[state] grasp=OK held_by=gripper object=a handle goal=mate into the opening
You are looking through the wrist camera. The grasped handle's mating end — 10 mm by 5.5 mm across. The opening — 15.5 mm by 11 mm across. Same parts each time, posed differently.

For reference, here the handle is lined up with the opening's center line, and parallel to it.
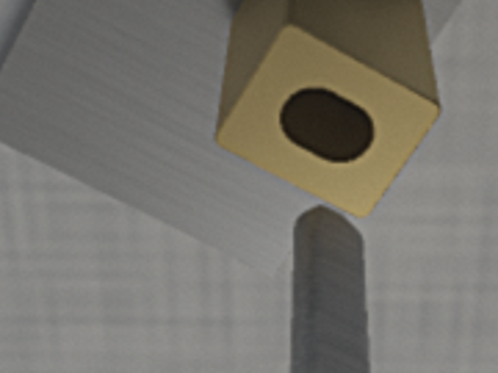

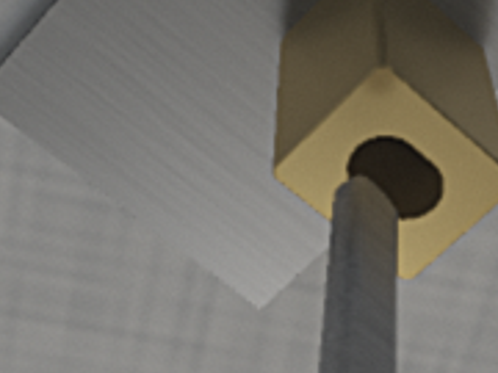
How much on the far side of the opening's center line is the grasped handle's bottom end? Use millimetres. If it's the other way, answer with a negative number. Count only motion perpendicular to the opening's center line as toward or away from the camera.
-5

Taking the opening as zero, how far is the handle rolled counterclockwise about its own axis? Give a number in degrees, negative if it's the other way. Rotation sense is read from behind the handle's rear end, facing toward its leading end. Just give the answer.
-2

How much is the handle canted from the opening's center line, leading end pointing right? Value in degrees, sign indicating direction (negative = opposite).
3

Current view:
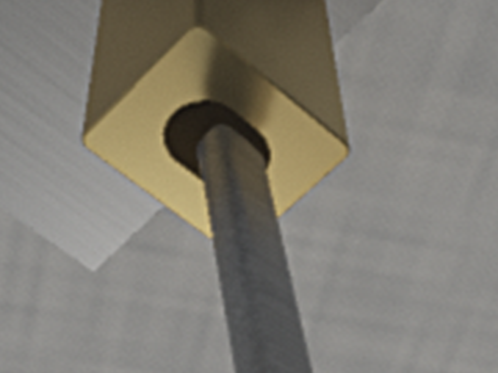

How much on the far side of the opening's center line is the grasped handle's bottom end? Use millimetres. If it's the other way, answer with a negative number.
-2

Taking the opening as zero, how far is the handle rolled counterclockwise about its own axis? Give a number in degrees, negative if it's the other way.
-1

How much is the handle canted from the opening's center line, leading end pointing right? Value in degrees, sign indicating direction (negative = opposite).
-6

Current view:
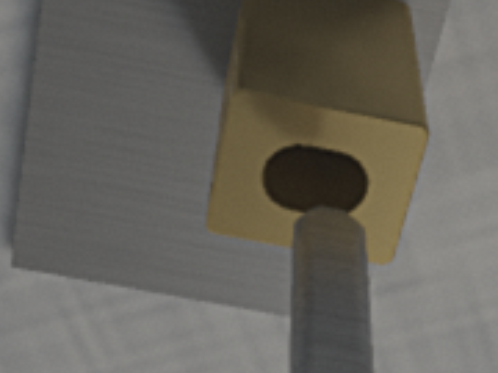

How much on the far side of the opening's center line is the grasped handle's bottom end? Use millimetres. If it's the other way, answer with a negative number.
0

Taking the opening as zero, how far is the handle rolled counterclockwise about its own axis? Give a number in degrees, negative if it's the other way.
0

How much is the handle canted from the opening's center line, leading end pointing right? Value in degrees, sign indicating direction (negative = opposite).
0

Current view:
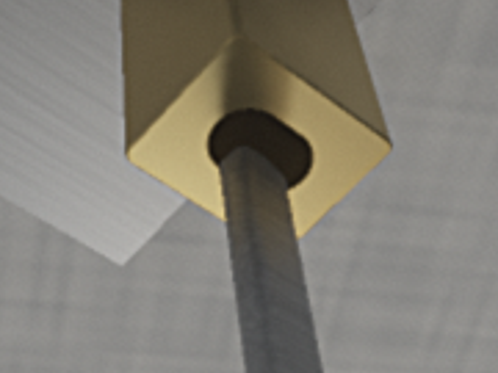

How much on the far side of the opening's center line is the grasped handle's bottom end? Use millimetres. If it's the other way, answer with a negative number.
1

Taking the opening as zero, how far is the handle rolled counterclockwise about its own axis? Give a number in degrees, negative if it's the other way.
0

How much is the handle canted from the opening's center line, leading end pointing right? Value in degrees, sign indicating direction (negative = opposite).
0

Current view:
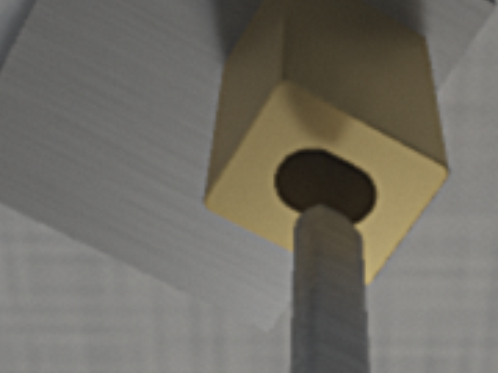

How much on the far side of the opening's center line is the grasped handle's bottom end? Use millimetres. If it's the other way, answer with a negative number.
0

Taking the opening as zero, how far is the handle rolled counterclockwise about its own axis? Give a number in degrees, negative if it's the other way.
0

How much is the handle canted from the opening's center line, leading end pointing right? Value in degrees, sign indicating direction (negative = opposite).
0

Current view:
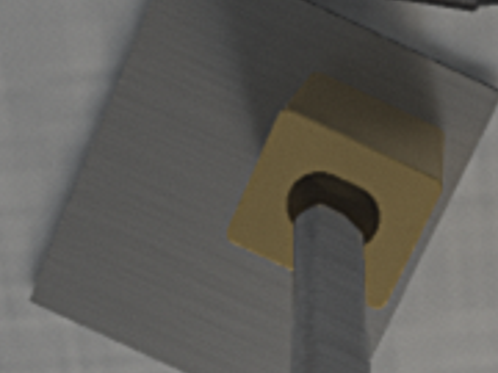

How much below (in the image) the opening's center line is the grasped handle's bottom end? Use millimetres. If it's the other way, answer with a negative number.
-6

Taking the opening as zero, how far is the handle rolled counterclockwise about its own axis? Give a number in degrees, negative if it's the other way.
-7

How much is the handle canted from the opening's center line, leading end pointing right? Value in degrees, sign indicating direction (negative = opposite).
-5

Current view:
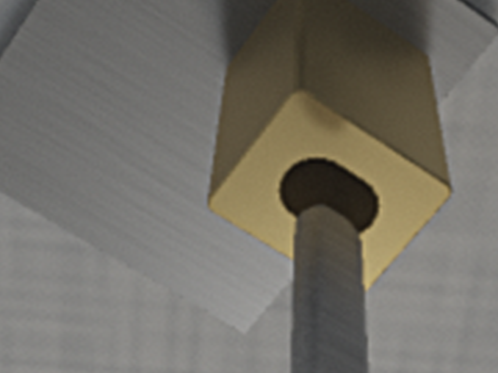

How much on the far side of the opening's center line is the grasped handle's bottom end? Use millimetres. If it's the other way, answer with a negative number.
-3

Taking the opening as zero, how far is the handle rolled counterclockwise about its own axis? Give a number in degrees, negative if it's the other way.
0

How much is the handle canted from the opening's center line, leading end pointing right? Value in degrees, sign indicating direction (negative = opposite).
0
